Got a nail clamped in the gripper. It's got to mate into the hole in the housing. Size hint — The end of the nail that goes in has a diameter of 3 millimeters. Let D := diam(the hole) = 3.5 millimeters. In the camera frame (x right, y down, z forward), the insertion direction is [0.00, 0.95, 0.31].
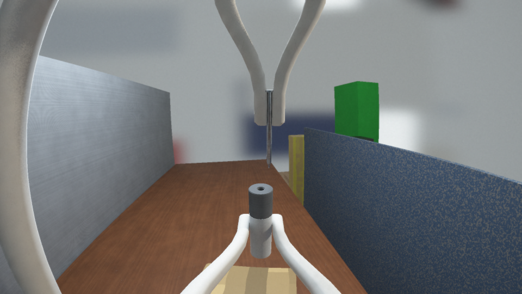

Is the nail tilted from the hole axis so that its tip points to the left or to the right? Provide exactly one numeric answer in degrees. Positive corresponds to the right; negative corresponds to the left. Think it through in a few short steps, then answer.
Tip at [268, 168]
30 mm back along its center line: [269, 118]
If it were straight, that would be at [269, 118]
The difference has a component of 0.0 px to the right
At about 1.77 px/mm, that's 0.0 / 1.77 = 0.0 mm
Its back end leans asin(0.0 / 30) = 0° that way
Answer: 0
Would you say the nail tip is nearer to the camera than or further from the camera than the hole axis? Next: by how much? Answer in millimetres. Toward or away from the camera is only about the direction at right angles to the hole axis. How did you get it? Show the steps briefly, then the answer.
Tip at [268, 168], hole at [260, 188]
Gap along the axis ≈ 8.8 mm
Pushed straight in, it lands at [268, 181]
Its miss has a component of 7.5 px further from the camera
Scale that way ≈ 0.75 px/mm
Offset = 7.5 / 0.75 = 10.0 mm
Answer: 10.0 mm further
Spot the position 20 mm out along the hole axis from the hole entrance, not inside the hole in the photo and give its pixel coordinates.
[260, 155]
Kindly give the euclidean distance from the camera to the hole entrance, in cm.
12.8 cm
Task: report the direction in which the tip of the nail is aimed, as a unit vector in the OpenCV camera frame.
[0.00, 0.95, 0.30]
